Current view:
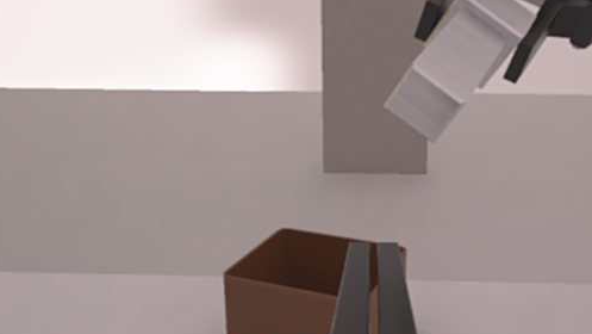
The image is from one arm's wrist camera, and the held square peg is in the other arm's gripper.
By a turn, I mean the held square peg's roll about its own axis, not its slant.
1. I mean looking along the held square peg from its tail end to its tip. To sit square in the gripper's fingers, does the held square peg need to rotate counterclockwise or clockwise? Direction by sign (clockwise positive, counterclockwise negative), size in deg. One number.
13.0
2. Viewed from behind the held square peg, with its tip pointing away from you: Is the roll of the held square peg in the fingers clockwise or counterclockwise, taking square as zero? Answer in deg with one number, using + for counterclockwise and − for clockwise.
13.0
